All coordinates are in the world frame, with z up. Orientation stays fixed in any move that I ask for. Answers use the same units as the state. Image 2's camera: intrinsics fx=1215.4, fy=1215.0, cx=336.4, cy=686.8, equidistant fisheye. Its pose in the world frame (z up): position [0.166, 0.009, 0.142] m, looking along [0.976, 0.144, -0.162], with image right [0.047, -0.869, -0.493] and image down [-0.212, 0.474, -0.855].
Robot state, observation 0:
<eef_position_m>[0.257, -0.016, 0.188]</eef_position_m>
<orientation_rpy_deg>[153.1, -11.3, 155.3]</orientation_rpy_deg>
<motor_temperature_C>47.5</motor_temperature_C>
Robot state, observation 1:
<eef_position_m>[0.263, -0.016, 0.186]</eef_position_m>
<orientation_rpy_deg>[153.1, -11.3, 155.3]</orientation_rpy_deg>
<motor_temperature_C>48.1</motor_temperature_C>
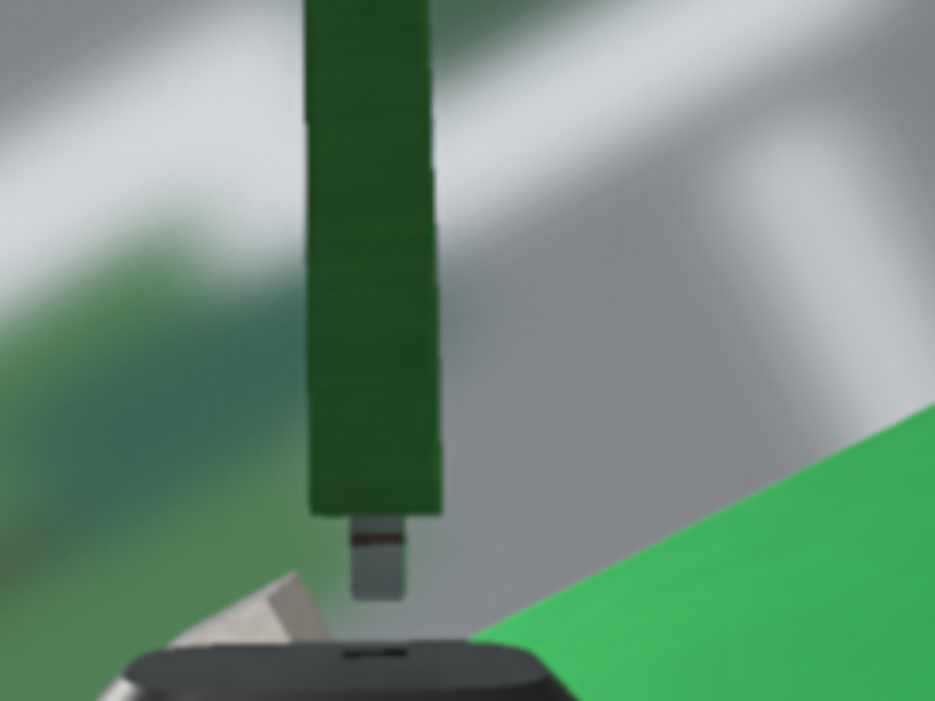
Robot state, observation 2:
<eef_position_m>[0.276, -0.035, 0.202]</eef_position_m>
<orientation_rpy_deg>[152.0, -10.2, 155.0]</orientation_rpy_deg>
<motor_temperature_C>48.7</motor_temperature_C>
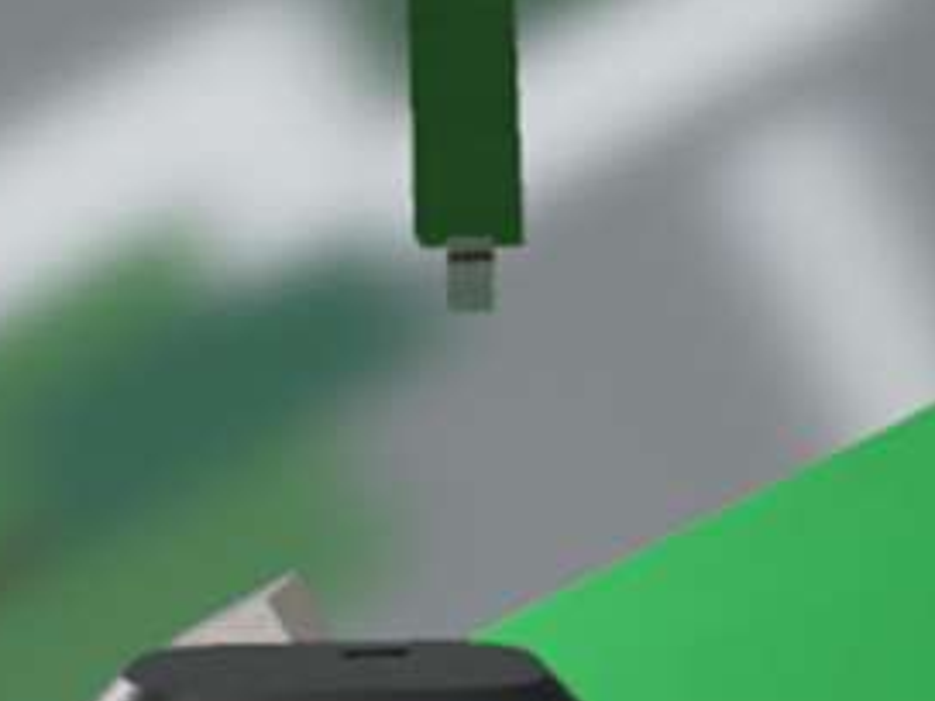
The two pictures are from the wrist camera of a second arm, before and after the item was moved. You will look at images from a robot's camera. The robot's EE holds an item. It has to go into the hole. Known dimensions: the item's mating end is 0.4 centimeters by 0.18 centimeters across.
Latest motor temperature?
48.7 C

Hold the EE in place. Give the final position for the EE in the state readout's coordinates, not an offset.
[0.276, -0.035, 0.202]

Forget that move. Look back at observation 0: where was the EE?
[0.257, -0.016, 0.188]

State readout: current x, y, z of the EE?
[0.276, -0.035, 0.202]
